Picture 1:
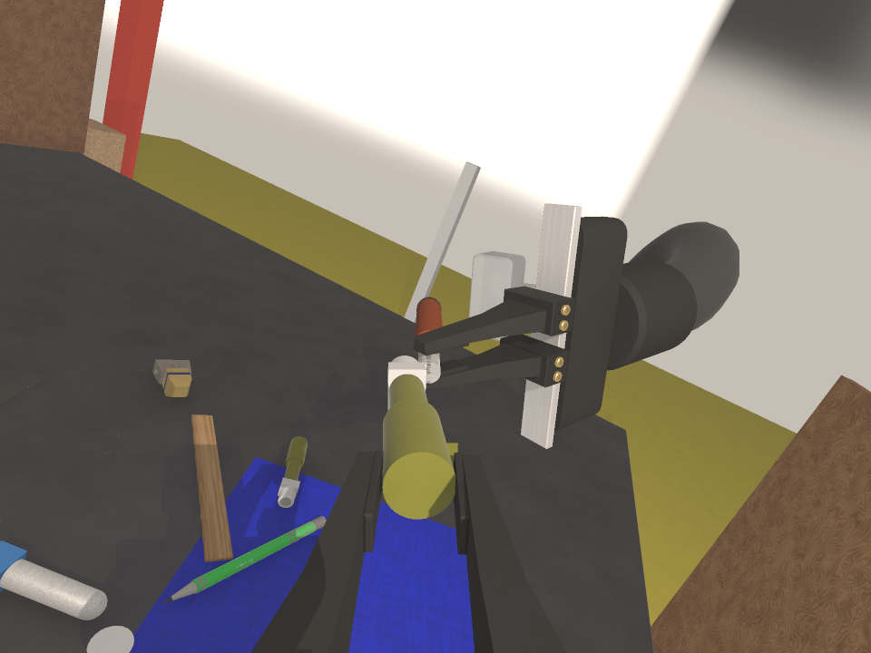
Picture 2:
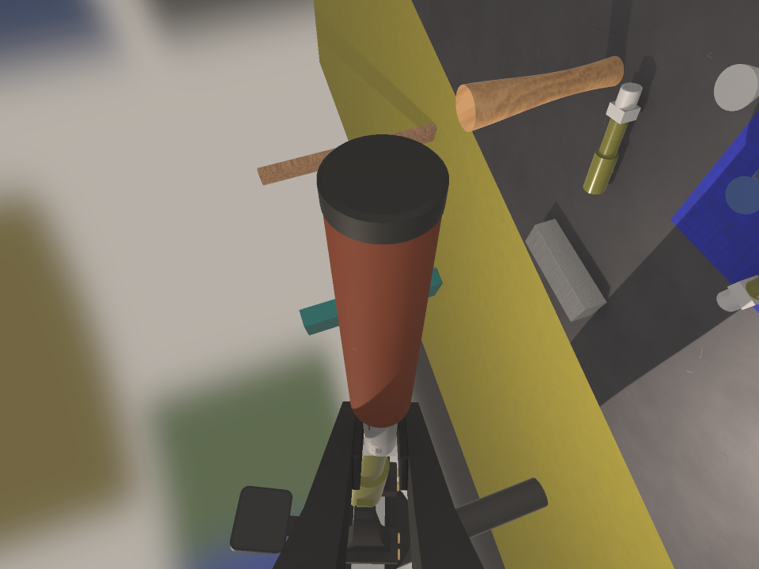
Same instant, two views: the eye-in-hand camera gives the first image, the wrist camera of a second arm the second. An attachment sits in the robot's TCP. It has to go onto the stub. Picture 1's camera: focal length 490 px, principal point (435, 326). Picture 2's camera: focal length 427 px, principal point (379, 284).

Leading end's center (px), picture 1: (404, 371)
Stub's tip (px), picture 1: (429, 372)
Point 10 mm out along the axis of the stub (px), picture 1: (429, 382)
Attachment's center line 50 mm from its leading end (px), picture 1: (411, 421)
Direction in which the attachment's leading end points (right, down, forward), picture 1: [-0.10, -0.22, 0.97]
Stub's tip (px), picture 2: (380, 440)
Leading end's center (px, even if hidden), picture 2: (378, 409)
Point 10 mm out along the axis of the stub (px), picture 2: (380, 449)
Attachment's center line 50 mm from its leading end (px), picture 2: (369, 462)
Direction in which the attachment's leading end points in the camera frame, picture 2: [0.08, -0.66, -0.75]
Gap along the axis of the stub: 1 mm
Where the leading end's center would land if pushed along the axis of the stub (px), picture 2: (378, 408)
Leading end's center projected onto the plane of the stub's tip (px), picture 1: (404, 370)
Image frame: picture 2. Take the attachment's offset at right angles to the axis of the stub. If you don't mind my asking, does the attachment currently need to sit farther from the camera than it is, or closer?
closer
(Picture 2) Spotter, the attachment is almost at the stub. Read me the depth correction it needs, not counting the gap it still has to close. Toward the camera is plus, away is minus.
+10 mm
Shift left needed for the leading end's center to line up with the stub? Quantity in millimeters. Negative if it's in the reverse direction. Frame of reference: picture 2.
-1
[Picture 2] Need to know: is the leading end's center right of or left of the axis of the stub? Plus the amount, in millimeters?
Left, 1 mm
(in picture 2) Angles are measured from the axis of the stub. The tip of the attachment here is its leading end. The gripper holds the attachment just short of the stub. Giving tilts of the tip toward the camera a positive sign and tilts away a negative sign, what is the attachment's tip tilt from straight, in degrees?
-5°
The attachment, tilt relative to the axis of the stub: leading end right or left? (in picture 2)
Right
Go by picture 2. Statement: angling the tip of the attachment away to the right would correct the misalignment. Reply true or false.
false
